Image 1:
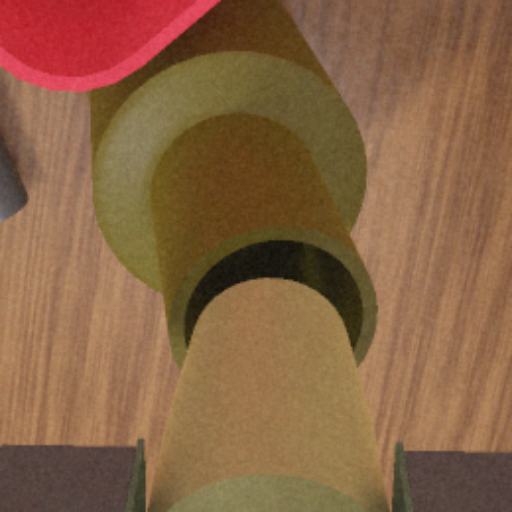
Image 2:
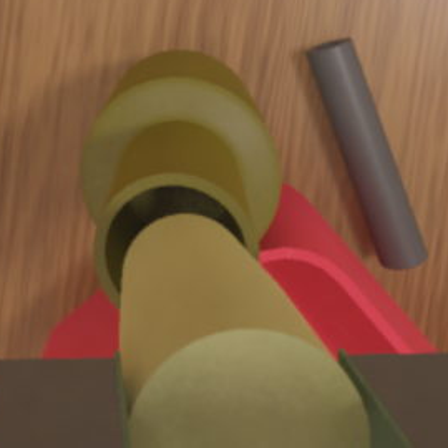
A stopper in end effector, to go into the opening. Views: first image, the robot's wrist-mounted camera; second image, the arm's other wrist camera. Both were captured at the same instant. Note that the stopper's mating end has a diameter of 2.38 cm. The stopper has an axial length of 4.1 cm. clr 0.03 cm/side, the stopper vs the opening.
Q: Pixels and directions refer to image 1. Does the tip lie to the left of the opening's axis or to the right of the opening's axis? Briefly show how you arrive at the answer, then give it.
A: Tip at [270, 348], opening at [274, 322]
Gap along the axis ≈ 6.9 mm
Pushed straight in, it lands at [262, 320]
Its miss has a component of 11.3 px left
Scale that way ≈ 7.52 px/mm
Offset = 11.3 / 7.52 = 1.5 mm
=> left
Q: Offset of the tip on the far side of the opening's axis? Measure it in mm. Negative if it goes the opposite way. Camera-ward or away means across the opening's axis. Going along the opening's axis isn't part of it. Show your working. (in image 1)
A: Image 1: tip at [270, 348], opening at [274, 322]
Image 2: tip at [184, 275], opening at [175, 255]
Let g be the gap along the axis, d the offset away from image 1's camera, and s the offset to the right in image 1
s ≈ -1.5 mm
In image 1 it looks 2.9 mm out along the axis: 0.53 g + 0.85 d + 0.01 s = 2.9
In image 2 it looks 3.0 mm out along the axis: 0.38 g - 0.88 d + 0.29 s = 3.0
Solving: g = 6.9 mm, d = -0.9 mm
=> -0.9
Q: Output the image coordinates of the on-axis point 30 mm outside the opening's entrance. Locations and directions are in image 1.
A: [317, 464]
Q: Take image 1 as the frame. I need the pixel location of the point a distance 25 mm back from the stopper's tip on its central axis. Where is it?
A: [269, 475]
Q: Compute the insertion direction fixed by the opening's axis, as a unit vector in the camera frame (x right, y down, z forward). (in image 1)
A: [-0.16, -0.29, 0.94]
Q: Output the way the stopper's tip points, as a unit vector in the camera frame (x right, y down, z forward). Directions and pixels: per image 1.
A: [0.00, -0.30, 0.96]
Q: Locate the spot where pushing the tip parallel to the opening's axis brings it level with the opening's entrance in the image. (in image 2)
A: [185, 258]
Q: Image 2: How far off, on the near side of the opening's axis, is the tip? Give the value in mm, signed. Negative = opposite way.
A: -0.4
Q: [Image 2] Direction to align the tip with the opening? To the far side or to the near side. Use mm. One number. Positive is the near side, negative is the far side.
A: 0.4
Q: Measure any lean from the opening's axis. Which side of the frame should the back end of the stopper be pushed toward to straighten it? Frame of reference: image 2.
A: Left
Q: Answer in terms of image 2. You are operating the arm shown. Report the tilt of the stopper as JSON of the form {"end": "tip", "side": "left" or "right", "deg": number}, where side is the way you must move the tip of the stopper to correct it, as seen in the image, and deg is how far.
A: {"end": "tip", "side": "right", "deg": 9}
